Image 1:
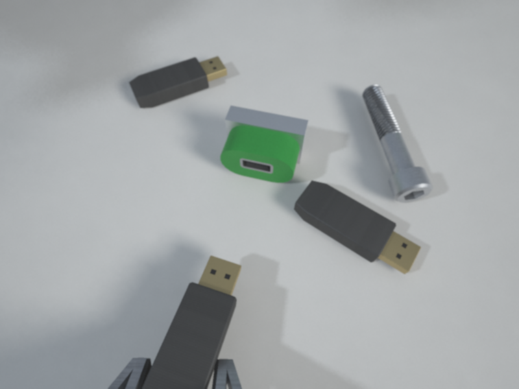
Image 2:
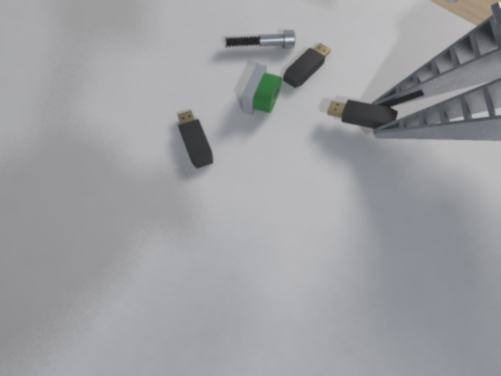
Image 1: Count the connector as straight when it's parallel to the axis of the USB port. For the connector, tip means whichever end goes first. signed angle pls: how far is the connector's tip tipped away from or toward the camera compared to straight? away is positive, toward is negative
+8°
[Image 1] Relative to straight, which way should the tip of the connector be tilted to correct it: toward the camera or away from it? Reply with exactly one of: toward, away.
toward
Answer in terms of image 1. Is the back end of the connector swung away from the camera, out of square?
No
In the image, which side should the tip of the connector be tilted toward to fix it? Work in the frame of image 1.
Left
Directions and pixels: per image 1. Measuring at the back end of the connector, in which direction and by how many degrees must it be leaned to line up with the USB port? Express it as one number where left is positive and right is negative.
-4°
